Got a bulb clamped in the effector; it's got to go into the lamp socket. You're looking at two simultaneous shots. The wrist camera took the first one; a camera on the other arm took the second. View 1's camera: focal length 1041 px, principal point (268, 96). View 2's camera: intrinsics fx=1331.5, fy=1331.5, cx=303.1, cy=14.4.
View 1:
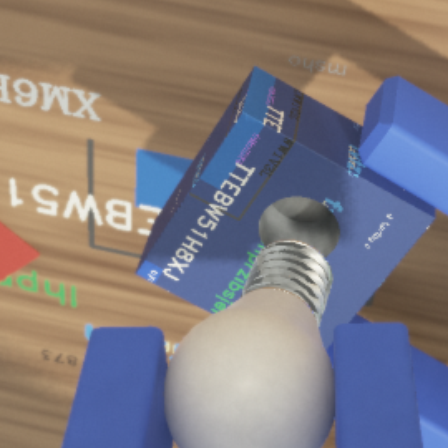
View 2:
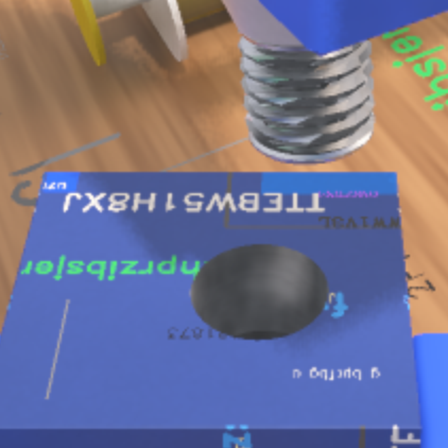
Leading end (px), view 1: (293, 270)
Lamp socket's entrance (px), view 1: (299, 230)
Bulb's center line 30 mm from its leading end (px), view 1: (241, 419)
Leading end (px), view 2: (311, 133)
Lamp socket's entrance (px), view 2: (259, 290)
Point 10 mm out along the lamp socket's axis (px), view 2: (257, 209)
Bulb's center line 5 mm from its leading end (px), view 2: (308, 85)
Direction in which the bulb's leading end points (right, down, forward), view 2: [0.06, 0.90, 0.42]
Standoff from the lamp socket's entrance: 17.3 mm
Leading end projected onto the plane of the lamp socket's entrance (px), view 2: (310, 275)
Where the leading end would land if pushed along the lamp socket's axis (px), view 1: (303, 204)

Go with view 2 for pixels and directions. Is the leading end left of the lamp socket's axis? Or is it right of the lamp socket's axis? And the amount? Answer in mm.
Right, 5.0 mm

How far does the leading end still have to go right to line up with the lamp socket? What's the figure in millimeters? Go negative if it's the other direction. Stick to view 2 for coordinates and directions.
-5.0

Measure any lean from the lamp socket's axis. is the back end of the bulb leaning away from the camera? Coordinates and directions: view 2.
yes

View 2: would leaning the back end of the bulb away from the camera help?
no

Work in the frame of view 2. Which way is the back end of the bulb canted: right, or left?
It's canted left.

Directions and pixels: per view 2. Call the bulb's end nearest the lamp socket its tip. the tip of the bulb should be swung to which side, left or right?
left

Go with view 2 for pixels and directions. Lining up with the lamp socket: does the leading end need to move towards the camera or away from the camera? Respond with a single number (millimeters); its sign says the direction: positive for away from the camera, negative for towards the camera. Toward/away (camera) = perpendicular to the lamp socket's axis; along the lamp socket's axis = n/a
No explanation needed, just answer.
-1.9

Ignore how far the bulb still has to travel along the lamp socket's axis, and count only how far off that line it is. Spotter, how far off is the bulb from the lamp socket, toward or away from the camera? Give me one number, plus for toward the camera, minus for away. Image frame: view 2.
-1.9 mm
